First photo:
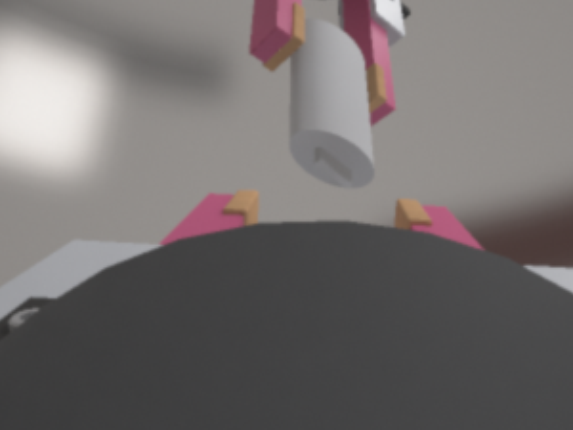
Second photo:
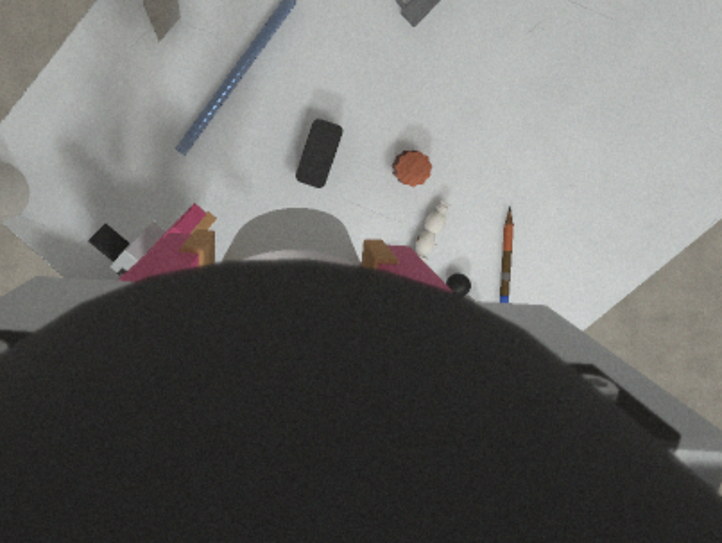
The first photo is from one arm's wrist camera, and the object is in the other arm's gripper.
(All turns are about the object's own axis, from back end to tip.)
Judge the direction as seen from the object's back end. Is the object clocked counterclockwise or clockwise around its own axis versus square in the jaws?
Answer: counterclockwise
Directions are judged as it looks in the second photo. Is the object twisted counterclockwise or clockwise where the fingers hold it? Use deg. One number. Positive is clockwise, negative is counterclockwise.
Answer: -9.8
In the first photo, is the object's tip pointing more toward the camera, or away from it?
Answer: toward
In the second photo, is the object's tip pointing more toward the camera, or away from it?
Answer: away
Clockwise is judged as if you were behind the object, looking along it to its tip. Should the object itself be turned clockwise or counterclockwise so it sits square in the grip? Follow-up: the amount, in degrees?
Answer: clockwise, 9.8 degrees
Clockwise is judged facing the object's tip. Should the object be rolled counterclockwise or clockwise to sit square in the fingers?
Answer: counterclockwise
